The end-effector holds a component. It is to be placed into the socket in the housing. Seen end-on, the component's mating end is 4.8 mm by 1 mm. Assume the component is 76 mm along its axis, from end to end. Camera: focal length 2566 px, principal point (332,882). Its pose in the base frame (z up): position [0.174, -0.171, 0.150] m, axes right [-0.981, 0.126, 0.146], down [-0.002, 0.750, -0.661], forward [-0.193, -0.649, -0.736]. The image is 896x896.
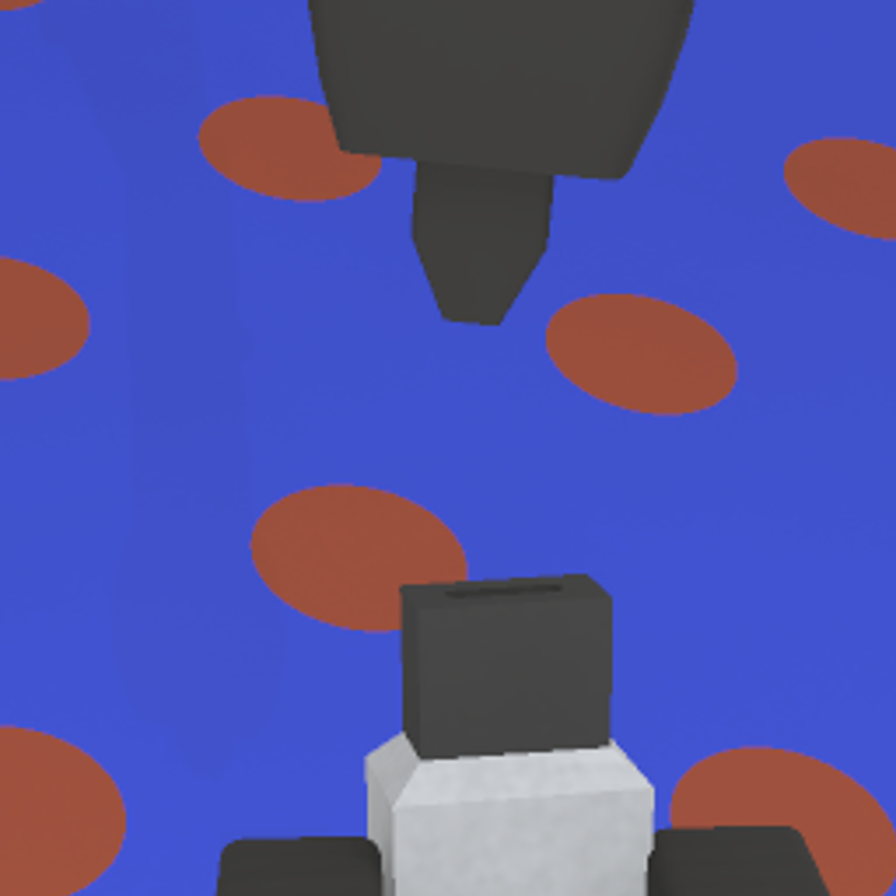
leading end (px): (471,322)
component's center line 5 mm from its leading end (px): (484,176)
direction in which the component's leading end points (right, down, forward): [-0.07, 0.91, 0.40]
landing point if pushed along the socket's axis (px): (476,695)
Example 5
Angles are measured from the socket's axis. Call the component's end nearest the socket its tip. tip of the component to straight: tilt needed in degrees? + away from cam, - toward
-3.8°
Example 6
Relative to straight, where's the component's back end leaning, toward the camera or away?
It's leaning toward the camera.
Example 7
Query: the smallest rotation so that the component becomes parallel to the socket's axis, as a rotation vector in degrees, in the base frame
[5, 5, 2]
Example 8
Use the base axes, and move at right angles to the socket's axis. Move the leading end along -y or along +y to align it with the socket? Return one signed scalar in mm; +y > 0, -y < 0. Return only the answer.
-14
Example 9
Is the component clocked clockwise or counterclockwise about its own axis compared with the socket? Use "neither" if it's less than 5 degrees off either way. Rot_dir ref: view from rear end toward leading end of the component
clockwise
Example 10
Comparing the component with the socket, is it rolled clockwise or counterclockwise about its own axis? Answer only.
clockwise
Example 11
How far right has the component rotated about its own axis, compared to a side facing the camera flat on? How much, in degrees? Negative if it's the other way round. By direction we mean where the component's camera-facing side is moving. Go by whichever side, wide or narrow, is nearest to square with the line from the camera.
-8.0
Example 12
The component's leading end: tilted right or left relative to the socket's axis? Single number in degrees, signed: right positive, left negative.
-6.2
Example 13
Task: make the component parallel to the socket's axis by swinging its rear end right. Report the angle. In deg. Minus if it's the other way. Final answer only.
-6.2
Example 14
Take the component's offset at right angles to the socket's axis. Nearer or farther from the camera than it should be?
nearer
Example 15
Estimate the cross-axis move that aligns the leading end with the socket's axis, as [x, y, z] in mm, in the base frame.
[-5.0, -13.9, -7.3]
